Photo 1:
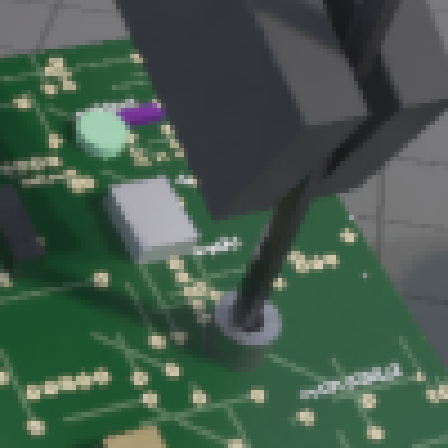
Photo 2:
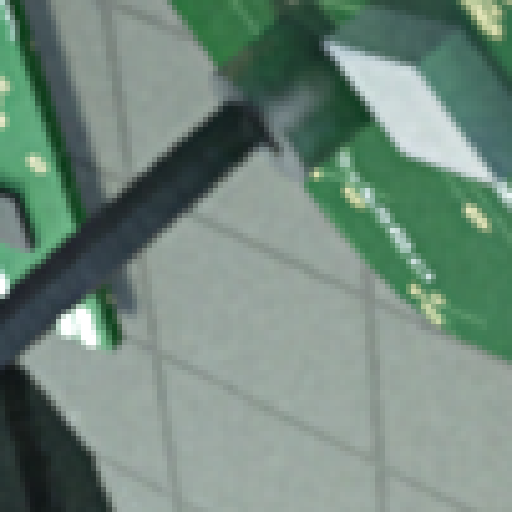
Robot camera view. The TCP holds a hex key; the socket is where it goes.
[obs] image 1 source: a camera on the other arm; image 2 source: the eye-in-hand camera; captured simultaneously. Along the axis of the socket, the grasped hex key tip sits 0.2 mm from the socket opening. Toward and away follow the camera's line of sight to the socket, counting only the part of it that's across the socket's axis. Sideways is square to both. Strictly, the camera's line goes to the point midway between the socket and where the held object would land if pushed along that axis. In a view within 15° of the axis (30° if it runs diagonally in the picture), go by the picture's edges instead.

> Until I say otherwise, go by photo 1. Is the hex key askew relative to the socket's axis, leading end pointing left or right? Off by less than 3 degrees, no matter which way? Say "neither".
neither
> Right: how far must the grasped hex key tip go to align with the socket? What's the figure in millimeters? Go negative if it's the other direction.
1
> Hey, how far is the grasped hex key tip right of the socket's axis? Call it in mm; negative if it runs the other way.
-1
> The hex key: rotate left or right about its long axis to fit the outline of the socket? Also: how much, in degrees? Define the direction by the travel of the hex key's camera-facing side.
Unclear from this view: probably between 11 degrees left and 23 degrees right. I'd look again from closer, or from another side.
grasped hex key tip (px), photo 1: (243, 317)
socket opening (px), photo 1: (248, 317)
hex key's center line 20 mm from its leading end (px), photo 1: (293, 202)
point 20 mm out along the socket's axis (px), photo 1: (303, 207)
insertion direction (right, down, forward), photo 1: [-0.20, 0.59, 0.78]
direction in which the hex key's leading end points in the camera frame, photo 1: [-0.18, 0.61, 0.77]
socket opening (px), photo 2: (256, 128)
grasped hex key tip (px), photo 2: (247, 121)
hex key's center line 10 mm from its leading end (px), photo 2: (116, 234)
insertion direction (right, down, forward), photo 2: [0.77, -0.62, 0.14]
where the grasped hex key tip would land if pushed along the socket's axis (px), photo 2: (249, 119)
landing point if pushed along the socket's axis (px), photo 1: (242, 318)
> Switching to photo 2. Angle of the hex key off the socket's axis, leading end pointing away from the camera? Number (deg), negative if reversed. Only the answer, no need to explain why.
2
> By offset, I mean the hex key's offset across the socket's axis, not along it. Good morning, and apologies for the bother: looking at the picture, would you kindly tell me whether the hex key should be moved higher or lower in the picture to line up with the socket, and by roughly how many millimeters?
Lower, by 1 mm
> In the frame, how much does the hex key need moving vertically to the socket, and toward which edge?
1 mm, toward the bottom edge
